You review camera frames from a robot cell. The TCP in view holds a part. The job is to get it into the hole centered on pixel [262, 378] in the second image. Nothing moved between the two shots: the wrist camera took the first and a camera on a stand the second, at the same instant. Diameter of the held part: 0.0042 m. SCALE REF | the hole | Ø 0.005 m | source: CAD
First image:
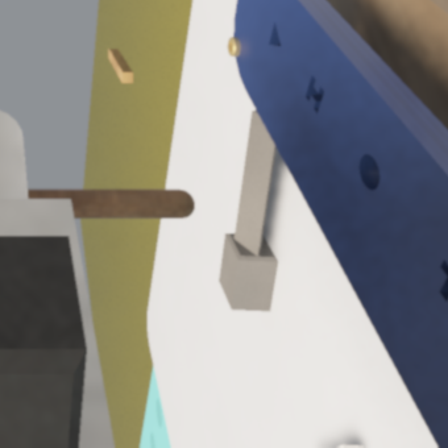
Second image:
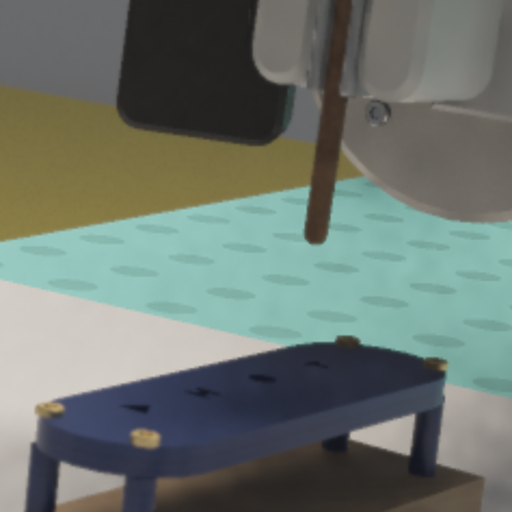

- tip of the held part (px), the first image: (194, 203)
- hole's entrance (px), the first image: (369, 172)
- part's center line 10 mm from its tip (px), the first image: (128, 203)
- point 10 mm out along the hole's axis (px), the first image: (299, 169)
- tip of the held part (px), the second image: (314, 245)
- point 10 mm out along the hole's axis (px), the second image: (269, 322)
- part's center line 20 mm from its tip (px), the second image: (330, 128)
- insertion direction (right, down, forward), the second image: [-0.10, 0.97, 0.20]
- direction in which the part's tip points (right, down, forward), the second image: [-0.13, 0.98, 0.17]
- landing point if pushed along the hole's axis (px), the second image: (297, 385)
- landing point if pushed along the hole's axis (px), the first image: (361, 209)
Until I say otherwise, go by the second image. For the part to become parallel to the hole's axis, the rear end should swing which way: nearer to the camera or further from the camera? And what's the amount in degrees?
2 degrees nearer
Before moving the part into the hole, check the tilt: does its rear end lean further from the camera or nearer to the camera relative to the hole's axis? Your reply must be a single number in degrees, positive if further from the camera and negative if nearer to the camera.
2
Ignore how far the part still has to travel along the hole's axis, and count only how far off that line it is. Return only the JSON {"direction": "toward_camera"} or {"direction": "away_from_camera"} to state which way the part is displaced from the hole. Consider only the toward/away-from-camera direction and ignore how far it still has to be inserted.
{"direction": "toward_camera"}
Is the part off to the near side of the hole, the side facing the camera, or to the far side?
near
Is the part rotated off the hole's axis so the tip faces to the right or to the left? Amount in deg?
1 degree left
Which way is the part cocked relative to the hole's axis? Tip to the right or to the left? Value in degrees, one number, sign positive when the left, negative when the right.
1
